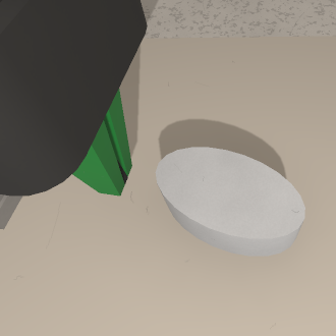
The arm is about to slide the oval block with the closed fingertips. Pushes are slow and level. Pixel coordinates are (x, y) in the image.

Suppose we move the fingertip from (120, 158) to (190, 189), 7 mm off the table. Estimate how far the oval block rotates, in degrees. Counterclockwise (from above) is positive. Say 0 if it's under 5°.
0
